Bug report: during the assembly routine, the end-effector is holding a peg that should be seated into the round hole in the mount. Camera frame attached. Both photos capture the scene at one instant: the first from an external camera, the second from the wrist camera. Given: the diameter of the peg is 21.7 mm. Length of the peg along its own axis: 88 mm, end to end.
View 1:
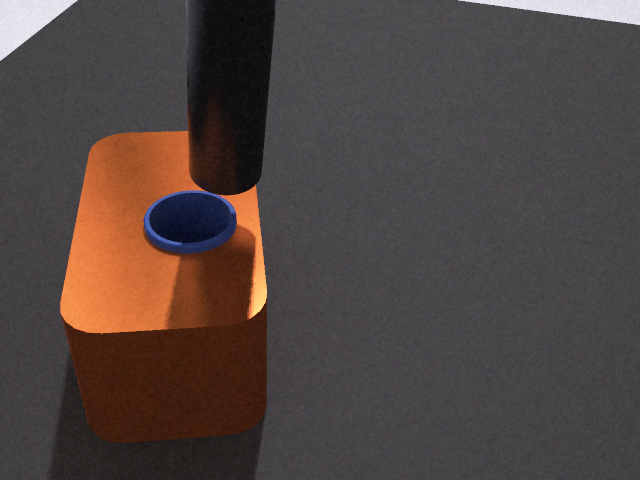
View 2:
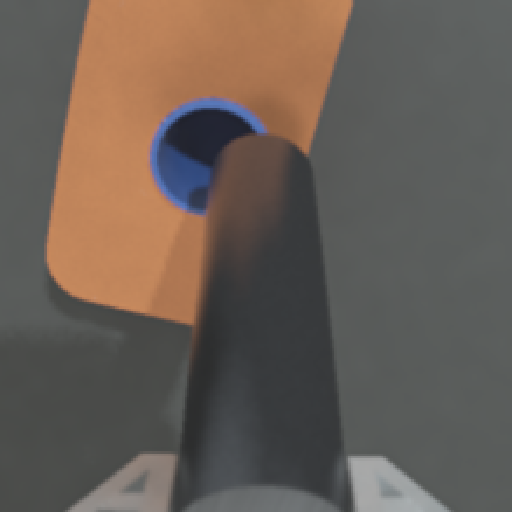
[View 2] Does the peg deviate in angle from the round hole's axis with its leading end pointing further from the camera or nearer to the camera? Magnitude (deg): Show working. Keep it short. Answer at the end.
If it were straight, the peg would be seen about 18° from end-on
It's seen about 29° from end-on
Its back end leans 29 - 18 = 11° further from the camera, so its leading end points nearer to the camera
Final answer: Nearer, 11°
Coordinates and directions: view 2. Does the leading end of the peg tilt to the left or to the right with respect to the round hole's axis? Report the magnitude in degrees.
Left, 2°
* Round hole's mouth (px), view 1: (190, 216)
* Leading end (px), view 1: (225, 168)
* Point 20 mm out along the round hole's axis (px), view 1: (185, 162)
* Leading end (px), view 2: (262, 180)
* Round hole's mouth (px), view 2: (210, 160)
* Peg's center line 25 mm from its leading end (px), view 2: (262, 246)
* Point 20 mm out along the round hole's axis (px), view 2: (204, 187)
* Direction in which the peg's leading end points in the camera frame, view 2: [0.01, -0.65, 0.76]
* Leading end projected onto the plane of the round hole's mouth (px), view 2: (262, 160)
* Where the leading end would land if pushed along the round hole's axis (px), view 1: (227, 209)
